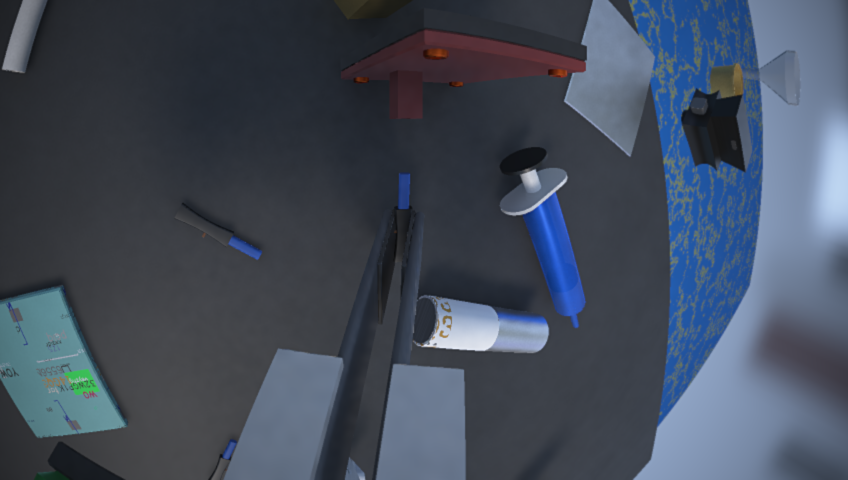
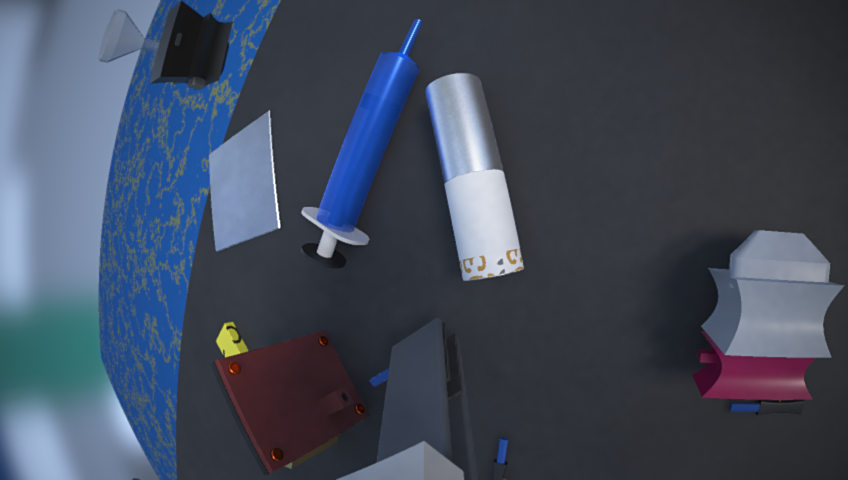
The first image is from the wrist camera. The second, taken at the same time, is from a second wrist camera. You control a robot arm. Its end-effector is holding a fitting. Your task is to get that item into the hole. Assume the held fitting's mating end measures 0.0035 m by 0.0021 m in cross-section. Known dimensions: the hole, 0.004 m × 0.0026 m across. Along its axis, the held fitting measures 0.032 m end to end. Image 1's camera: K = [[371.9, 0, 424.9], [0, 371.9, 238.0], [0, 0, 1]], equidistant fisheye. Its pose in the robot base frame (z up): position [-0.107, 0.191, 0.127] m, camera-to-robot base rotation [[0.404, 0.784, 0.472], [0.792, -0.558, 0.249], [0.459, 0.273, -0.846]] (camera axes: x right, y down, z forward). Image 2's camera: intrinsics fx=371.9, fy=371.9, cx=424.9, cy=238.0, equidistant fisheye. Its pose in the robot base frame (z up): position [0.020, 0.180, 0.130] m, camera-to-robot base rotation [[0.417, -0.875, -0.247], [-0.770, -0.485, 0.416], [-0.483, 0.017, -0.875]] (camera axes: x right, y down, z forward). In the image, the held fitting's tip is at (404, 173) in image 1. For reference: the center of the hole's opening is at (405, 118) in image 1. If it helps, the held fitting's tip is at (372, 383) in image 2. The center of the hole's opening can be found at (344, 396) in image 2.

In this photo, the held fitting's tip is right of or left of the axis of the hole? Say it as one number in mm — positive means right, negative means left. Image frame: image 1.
-0.5
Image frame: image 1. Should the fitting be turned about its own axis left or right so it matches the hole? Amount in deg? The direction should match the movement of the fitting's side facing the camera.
Unclear from this view: probably between 3° left and 33° right. I'd look again from closer, or from another side.
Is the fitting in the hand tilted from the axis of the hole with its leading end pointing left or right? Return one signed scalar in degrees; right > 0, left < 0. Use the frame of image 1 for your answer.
3
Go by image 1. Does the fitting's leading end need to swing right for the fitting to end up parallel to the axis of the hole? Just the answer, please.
No
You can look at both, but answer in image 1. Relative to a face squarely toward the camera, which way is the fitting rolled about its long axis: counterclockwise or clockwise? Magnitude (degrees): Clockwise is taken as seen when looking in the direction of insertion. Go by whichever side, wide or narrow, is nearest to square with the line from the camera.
Unclear from this view: somewhere between 47° clockwise and 5° clockwise. I'd look again from closer, or from another side.
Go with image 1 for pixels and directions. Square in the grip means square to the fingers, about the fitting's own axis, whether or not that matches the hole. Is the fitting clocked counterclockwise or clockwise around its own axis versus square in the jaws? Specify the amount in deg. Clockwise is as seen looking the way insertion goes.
Hard to tell from this view: somewhere between 20° clockwise and 16° counterclockwise. I'd look again from closer, or from another side.
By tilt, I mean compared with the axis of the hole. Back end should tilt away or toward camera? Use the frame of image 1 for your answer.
toward
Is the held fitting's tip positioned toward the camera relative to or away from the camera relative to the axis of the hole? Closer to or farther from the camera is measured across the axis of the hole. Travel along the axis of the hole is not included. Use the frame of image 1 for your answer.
Away
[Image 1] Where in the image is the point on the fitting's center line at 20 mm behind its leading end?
(402, 229)
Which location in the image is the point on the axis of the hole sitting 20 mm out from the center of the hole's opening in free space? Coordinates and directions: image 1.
(406, 183)
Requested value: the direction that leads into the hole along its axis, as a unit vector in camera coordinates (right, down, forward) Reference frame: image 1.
[0.00, -0.95, -0.31]
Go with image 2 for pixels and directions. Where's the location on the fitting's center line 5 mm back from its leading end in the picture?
(381, 377)
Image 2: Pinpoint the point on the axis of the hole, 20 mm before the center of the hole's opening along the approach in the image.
(375, 381)
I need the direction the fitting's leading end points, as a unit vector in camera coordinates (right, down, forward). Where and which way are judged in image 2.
[-0.79, 0.59, 0.18]
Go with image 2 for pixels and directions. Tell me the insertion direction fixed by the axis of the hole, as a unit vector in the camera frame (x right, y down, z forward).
[-0.72, 0.56, 0.41]
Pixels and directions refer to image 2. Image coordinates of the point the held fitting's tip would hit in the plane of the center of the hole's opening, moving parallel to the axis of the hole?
(346, 396)
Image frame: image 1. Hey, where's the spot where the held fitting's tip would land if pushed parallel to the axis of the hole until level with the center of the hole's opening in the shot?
(404, 118)
